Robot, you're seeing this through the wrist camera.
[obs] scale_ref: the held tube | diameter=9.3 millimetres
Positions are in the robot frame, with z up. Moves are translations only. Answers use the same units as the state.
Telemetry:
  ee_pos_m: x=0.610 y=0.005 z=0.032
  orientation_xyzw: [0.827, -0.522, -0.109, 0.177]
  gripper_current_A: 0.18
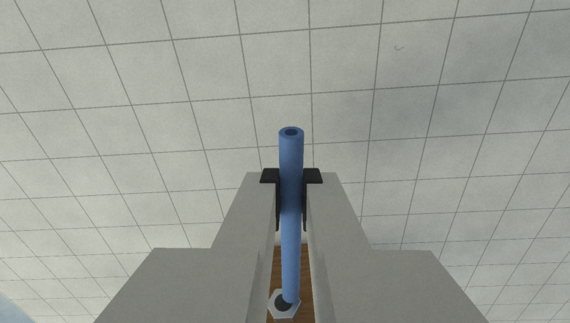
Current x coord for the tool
0.610 m

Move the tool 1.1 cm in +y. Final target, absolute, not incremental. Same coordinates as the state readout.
x=0.610 y=0.016 z=0.032
